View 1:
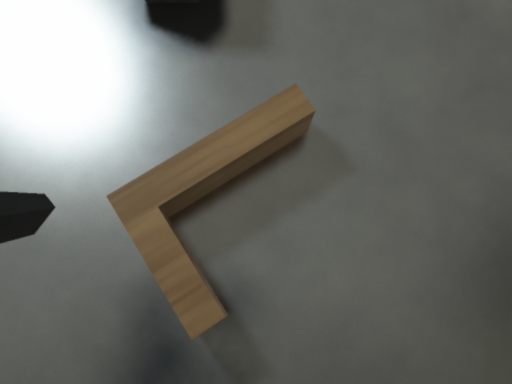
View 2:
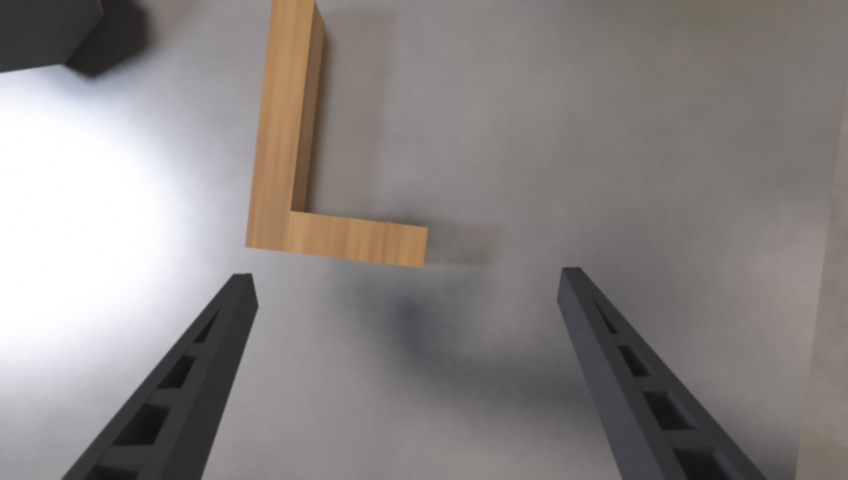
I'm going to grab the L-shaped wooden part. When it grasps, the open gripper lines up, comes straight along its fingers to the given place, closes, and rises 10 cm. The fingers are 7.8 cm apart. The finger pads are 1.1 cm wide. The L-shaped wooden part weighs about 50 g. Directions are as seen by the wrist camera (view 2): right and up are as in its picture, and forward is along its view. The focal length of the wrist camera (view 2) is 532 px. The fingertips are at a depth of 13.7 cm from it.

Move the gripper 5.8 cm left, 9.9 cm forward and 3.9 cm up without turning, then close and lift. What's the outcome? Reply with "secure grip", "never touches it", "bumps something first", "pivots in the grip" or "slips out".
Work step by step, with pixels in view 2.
Open fingertips: (194, 179) and (371, 177)
Their height above the table: 1.8 cm
Way in: clear.
The fingers overlap it by 1.6 cm from their tips.
Width at the pads: 1.8 cm
Once gripped, the pads press on it head-on.
Weight: about 50 g
Center of mass: (313, 168)
The pads can hold that.
Answer: secure grip

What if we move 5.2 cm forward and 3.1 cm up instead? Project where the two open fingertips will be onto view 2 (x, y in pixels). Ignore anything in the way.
(302, 188) and (521, 185)

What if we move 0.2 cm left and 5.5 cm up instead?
(248, 72) and (551, 70)

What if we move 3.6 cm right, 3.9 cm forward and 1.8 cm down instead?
(403, 333) and (638, 328)

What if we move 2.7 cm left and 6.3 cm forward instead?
(235, 274) and (444, 270)

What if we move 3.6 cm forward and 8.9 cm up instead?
(291, 5) and (530, 4)

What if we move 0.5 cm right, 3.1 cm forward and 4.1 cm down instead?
(303, 412) and (551, 406)

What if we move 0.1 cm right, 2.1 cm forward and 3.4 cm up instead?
(283, 168) and (545, 165)

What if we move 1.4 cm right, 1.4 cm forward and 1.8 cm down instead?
(320, 349) and (595, 342)
